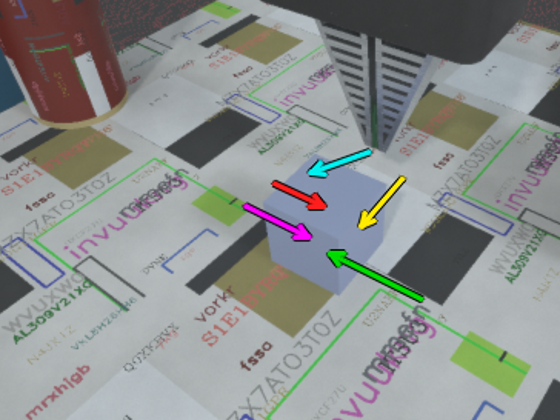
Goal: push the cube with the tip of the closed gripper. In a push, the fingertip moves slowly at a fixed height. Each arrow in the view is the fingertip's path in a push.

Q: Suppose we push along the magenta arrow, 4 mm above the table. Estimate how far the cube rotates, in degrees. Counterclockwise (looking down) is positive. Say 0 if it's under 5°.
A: 0
